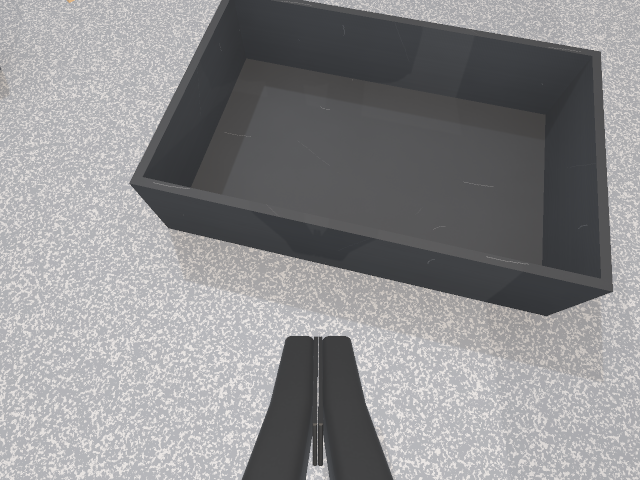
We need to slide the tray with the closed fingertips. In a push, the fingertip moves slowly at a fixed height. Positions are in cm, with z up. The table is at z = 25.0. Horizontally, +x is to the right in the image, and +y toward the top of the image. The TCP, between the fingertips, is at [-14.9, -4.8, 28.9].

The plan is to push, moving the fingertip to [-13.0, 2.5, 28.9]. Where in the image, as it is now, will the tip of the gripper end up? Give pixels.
[363, 173]

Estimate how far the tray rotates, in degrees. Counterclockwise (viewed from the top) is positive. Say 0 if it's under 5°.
0

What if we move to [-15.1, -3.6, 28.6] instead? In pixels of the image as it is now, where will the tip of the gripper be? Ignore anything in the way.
[312, 319]

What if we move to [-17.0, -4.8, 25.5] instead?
[267, 362]

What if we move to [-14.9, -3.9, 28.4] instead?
[318, 329]

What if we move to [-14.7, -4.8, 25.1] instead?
[321, 363]

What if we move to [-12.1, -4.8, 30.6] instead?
[408, 347]

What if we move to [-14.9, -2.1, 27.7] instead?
[318, 288]
